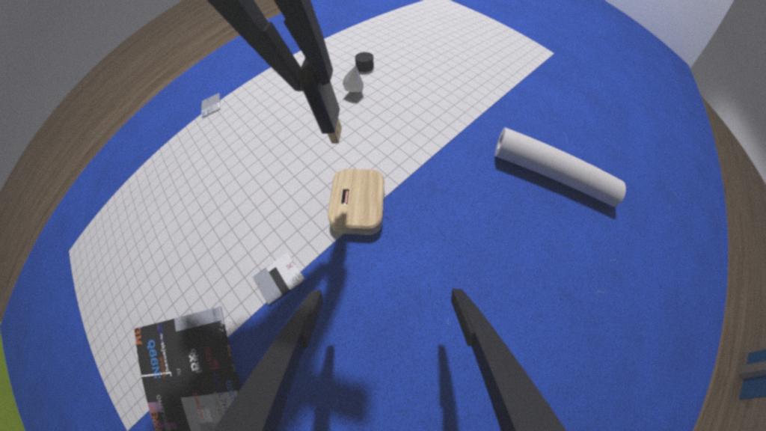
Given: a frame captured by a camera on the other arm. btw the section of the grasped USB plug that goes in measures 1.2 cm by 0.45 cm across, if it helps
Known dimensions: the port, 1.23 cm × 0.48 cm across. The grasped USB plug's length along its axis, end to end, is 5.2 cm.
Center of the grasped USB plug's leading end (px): [336, 135]
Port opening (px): [345, 196]
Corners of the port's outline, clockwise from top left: [342, 188], [349, 189], [347, 204], [340, 203]
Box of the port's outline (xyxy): [340, 188, 349, 204]
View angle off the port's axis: 30°
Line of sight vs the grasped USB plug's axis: 44°
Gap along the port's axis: 55 mm
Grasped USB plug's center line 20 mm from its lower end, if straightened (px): [331, 110]
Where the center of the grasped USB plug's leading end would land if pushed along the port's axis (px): [347, 185]

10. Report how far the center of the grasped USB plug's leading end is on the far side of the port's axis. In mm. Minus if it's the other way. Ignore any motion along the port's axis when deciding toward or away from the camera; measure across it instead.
8

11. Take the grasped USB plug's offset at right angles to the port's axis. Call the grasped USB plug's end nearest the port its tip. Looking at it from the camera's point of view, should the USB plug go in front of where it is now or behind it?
front

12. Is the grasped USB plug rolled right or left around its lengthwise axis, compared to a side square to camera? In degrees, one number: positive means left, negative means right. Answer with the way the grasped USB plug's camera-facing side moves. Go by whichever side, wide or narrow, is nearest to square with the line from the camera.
24

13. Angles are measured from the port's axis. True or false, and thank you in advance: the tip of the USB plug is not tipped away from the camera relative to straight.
True

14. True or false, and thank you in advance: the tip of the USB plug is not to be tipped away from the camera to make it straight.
False

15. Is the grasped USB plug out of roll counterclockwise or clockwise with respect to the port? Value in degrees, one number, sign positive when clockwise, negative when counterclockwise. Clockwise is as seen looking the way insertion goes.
0

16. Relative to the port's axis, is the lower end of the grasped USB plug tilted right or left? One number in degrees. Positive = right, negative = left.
7

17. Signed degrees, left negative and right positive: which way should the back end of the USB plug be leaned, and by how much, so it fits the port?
+7°
